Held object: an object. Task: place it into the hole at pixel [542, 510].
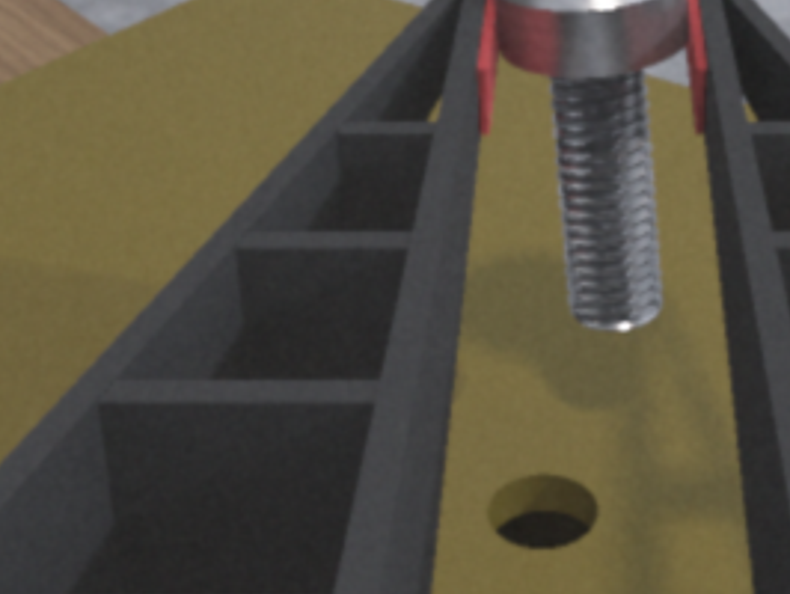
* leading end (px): x=616, y=309
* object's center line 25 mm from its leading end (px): x=593, y=34
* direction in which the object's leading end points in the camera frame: [0.08, 0.93, 0.35]
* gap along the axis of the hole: 11 mm
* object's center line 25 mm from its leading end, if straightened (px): x=618, y=41
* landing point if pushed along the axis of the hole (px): x=615, y=414
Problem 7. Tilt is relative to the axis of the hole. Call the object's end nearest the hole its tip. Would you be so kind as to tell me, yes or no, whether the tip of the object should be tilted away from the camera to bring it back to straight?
Yes
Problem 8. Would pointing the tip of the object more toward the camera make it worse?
Yes
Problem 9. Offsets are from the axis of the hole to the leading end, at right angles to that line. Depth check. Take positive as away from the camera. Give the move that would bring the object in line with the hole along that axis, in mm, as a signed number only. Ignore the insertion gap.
-12
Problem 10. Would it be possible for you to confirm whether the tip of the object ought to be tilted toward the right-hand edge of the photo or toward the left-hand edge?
It ought to be tilted toward the left-hand edge.
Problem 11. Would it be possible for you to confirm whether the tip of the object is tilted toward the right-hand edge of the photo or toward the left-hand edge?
It is tilted toward the right-hand edge.
